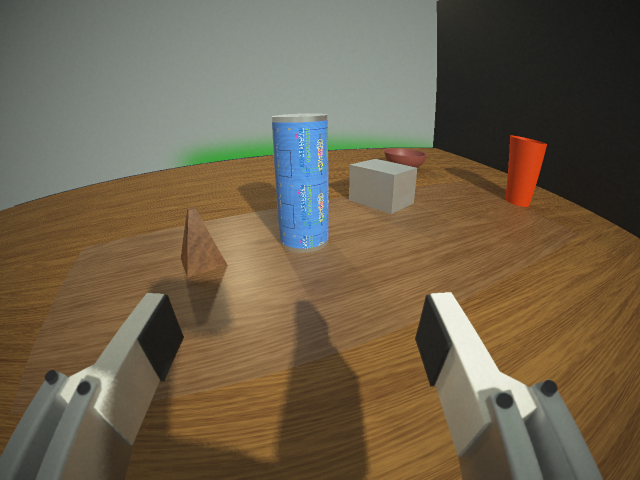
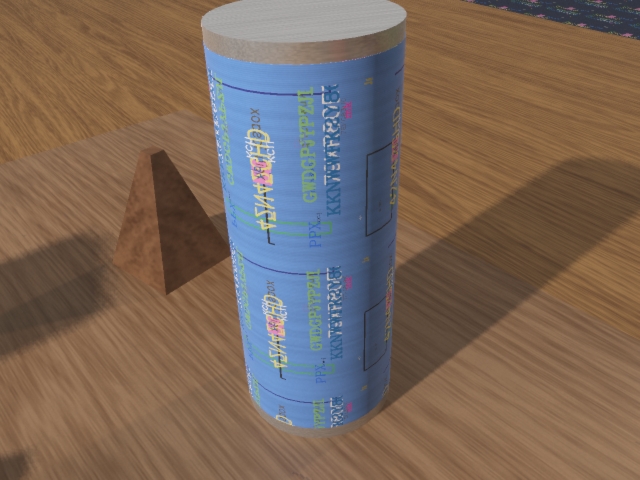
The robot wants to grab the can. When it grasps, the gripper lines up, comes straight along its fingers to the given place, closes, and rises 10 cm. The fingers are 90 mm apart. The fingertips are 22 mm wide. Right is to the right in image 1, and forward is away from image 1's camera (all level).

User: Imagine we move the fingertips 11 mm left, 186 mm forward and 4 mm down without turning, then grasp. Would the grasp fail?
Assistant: Yes.

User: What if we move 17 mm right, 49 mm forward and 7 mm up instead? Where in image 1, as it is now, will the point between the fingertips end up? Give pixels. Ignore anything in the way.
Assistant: [336, 237]

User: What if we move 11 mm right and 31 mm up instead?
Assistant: [326, 244]

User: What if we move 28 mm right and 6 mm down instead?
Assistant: [373, 331]

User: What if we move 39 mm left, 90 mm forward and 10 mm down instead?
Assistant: [245, 233]
